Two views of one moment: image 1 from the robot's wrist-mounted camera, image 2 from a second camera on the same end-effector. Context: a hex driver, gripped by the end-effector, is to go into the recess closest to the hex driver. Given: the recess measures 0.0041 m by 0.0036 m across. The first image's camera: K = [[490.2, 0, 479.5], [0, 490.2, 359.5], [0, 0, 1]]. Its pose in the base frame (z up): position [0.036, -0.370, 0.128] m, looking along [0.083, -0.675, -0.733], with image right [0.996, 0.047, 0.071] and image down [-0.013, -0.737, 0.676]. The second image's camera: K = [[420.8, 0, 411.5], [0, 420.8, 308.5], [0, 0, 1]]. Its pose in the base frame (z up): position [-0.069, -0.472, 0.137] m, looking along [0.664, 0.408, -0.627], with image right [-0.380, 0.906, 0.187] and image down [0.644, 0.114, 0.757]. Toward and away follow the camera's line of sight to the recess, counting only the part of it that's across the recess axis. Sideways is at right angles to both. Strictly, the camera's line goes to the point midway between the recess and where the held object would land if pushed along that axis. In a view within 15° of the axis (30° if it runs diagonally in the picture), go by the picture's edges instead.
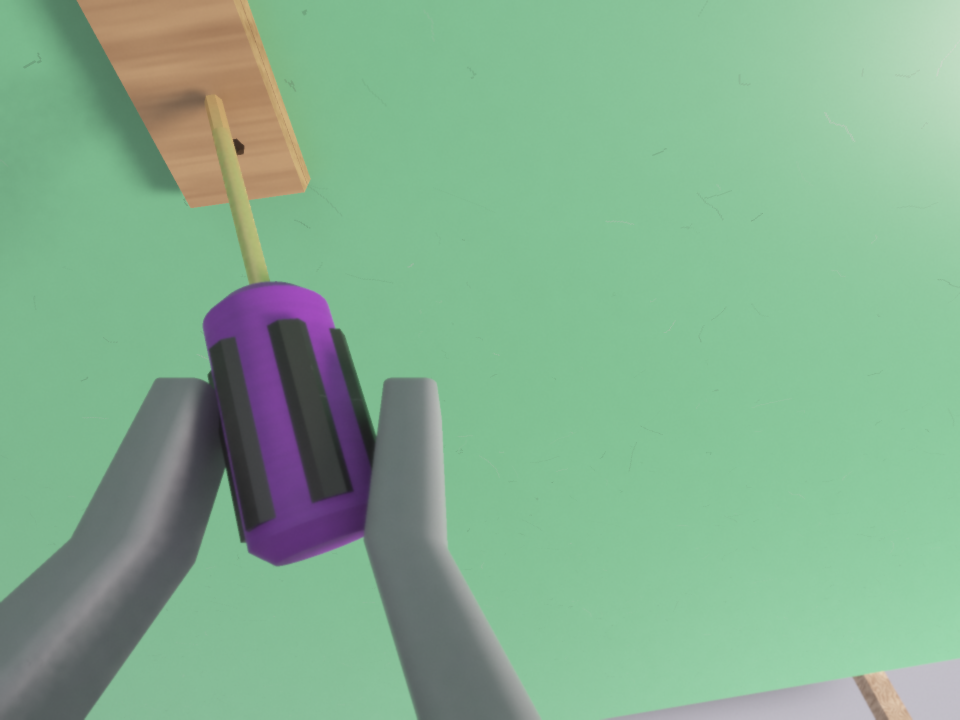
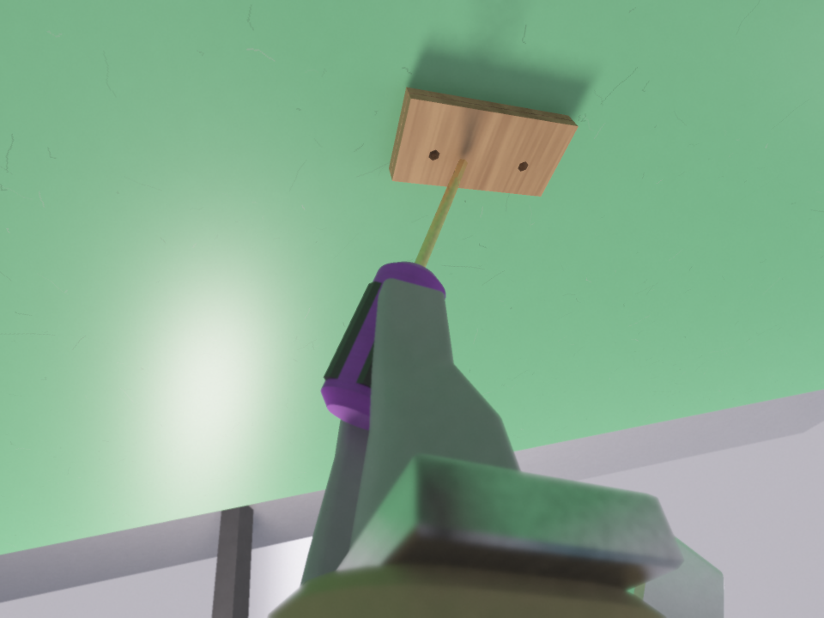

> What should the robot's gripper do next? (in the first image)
Swing the hex driver's back end 17.4 degrees to the left and 24.7 degrees toward the top of the picture, pivoting on its tip. Roll it 6.6 degrees anticlockwise, as seen from its back end. Move the hex driver 0.8 mm to the right and 10.3 mm toward the bottom of the picture. Then push it straight in.
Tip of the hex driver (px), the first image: [213, 100]
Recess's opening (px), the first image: [235, 147]
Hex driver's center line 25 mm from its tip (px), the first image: [235, 189]
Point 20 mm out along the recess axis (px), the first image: [206, 182]
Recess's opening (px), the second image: [434, 155]
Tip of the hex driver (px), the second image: [463, 162]
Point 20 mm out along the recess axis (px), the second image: [448, 188]
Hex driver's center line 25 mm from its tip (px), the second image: [442, 212]
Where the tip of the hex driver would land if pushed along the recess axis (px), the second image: [461, 159]
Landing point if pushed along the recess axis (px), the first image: [215, 98]
